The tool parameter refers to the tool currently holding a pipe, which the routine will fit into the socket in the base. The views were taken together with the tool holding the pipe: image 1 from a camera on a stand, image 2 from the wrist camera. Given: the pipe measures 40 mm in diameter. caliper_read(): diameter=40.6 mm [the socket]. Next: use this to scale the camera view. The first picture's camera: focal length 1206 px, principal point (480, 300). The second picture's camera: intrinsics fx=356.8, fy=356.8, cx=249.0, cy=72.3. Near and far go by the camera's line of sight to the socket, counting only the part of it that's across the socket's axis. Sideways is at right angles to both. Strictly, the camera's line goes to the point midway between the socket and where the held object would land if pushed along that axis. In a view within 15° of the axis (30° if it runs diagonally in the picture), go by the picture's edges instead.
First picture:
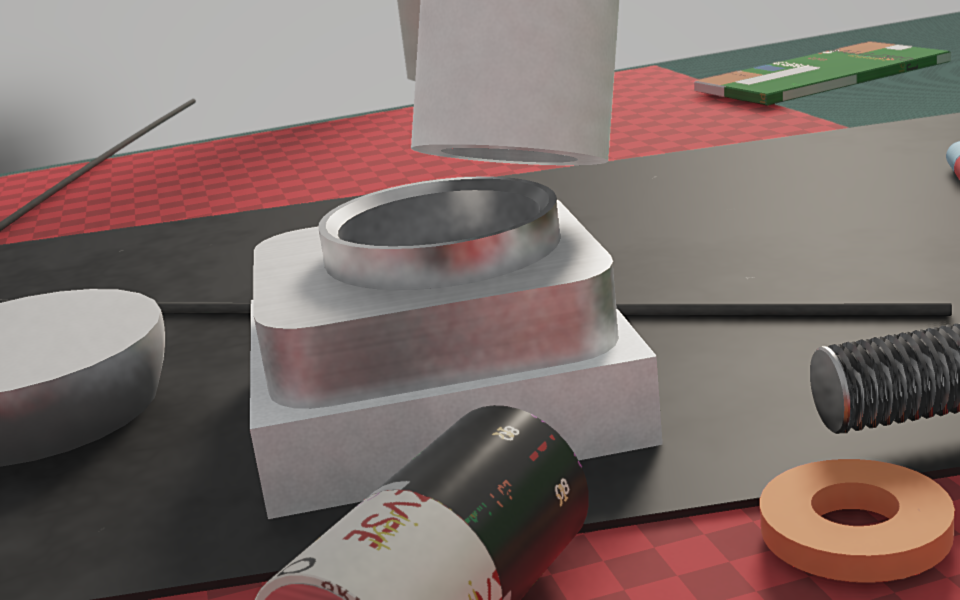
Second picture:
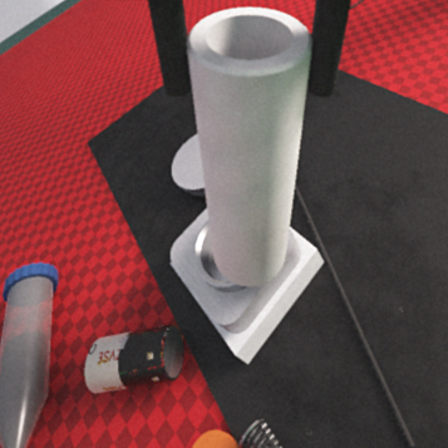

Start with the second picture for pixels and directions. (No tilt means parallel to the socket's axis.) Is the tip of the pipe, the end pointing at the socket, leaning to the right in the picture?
No
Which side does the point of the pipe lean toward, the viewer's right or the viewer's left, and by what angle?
The viewer's left, 17°
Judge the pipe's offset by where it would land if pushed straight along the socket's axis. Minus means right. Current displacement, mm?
-6 mm
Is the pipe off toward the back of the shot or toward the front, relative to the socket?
Toward the front
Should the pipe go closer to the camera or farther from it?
Farther
